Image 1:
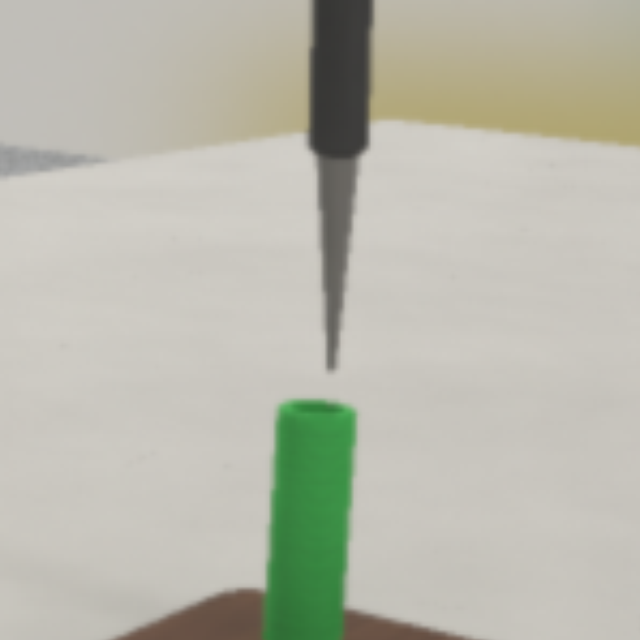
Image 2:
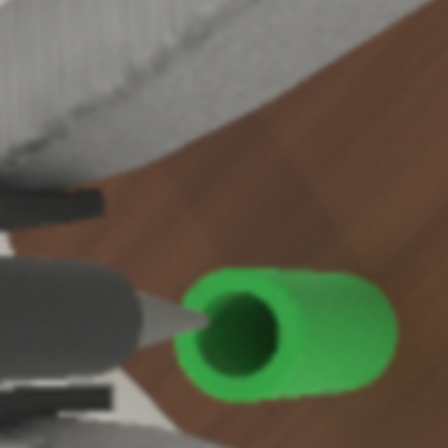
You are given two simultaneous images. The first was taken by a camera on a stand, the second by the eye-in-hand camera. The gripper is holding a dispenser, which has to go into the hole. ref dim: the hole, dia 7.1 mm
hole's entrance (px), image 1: x=317, y=408
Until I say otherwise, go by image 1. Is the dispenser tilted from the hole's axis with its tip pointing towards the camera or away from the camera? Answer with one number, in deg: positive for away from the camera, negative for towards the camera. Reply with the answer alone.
1
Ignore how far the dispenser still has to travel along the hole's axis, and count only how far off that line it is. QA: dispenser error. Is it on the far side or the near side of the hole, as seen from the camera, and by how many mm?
Near side, 1 mm
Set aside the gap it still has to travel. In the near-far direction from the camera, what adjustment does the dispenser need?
Move it farther from the camera.
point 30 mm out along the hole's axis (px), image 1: x=331, y=186
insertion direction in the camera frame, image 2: [0.43, -0.01, 0.90]
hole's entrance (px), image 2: x=237, y=334
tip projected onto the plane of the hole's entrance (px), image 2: x=221, y=319
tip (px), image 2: x=201, y=319
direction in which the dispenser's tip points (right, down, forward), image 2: [0.39, -0.01, 0.92]
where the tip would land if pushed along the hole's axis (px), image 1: x=329, y=410
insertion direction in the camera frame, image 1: [-0.04, 0.98, 0.20]
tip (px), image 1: x=331, y=371
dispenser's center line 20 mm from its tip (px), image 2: x=128, y=319
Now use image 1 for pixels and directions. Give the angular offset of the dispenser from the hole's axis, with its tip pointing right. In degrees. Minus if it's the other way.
2
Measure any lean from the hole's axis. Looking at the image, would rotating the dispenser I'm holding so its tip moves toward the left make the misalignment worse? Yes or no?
No
